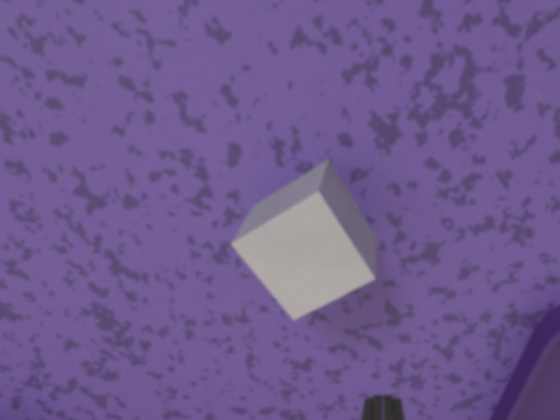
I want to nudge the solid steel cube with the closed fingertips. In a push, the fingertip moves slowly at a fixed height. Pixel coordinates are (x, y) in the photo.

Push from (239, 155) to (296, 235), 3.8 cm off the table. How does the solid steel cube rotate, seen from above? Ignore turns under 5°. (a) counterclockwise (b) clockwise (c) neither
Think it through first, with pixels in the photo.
In the photo, it goes mostly down.
The center of mass is at (311, 240). Projected to the push's height, it's at (308, 250).
The push's line passes through the center of mass.
Pushing down, through the center of mass, slides it with almost no turn.
Answer: c
